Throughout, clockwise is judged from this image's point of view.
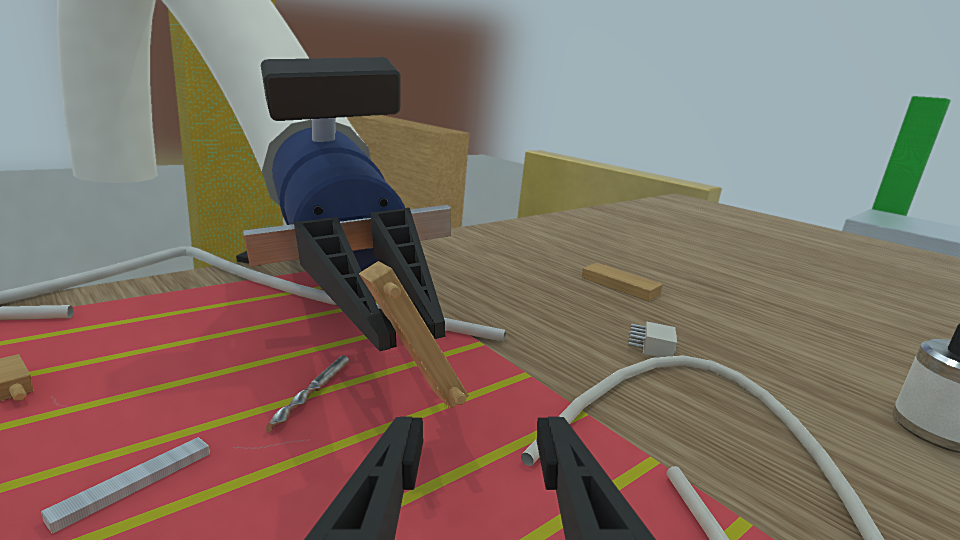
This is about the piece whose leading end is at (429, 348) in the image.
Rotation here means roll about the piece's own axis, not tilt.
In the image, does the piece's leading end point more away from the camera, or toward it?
Toward
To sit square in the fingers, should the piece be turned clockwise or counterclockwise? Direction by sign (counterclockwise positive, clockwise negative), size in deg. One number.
-23
